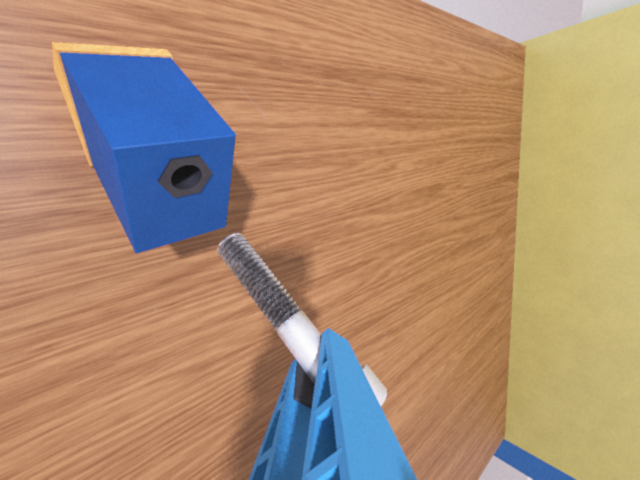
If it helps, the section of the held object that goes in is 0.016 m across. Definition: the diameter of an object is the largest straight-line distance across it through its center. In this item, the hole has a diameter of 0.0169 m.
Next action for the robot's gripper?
Tilt the held object's rear end 3° left and 5° toward the camera, pivoting on its tip. Shift the held object 11.5 mm toward the camera. Then slide it straight in.
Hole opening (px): (186, 177)
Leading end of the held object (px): (230, 242)
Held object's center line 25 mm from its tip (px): (257, 278)
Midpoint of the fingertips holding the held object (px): (319, 351)
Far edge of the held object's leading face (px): (233, 248)
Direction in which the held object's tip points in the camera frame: [-0.63, -0.71, 0.31]
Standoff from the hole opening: 43.0 mm
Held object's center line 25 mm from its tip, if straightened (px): (254, 278)
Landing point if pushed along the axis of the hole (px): (195, 190)
